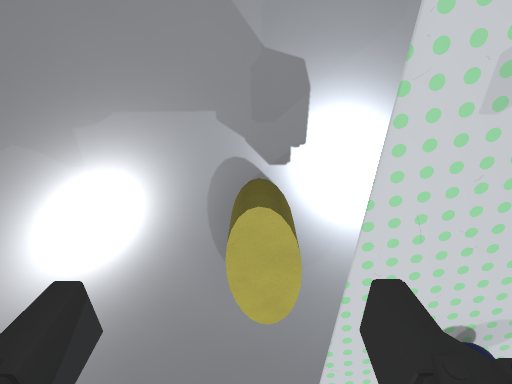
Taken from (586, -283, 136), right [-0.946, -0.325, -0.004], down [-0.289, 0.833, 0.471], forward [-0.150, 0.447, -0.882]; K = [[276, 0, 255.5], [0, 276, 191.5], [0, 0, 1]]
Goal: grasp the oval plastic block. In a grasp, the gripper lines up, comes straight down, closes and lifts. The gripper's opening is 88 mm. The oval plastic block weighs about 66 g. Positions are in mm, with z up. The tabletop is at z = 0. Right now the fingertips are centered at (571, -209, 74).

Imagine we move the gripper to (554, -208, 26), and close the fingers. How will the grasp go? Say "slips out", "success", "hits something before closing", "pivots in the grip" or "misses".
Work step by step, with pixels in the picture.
Open fingertips: (180, 234) and (359, 233)
Their height above the table: 26 mm
Way in: clear.
The fingers overlap it by 4 mm from their tips.
Width at the pads: 36 mm
Once gripped, the pads press on it about 10° from head-on.
Weight: about 66 g
Center of mass: (263, 254), 22 mm horizontally from the middle of where it's gripped
The pads can hold that.
Answer: success

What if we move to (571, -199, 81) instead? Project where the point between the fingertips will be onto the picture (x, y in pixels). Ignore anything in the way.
(217, 343)
